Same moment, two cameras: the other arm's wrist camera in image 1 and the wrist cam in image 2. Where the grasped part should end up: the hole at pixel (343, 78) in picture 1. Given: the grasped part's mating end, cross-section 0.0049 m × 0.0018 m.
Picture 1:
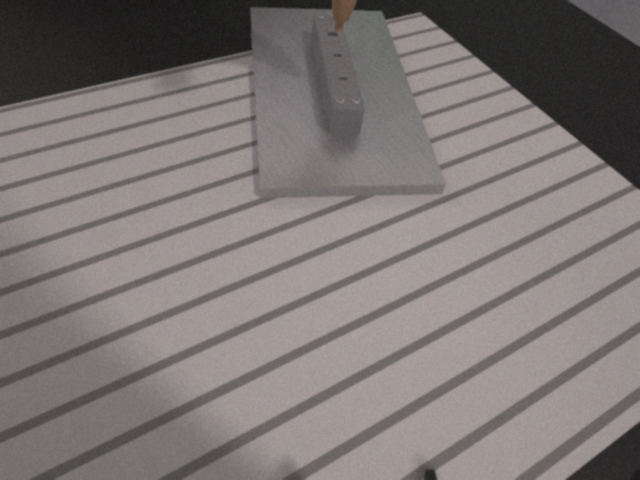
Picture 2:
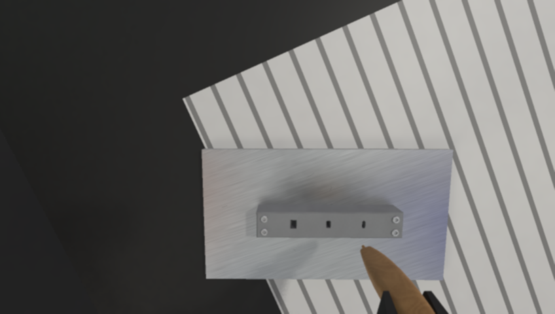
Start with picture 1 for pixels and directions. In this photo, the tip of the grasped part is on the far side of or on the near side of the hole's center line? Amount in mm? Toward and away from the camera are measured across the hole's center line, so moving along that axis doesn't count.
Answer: 6 mm to the far side
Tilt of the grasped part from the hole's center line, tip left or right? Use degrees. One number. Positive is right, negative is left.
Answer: -2
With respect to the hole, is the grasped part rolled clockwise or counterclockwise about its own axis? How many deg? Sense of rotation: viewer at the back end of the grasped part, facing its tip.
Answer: Unclear from this view: probably between 12 deg counterclockwise and 45 deg counterclockwise. A closer look or another angle would help.
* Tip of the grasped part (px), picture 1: [338, 30]
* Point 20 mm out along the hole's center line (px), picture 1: [348, 47]
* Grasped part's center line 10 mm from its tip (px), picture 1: [341, 12]
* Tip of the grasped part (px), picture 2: [363, 248]
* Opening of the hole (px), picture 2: [363, 224]
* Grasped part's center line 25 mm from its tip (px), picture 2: [379, 269]
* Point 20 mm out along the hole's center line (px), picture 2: [373, 236]
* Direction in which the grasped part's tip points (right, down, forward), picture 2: [0.00, -0.08, 1.00]
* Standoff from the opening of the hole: 26 mm
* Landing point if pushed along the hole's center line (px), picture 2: [352, 231]
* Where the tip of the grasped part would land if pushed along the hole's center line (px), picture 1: [333, 71]
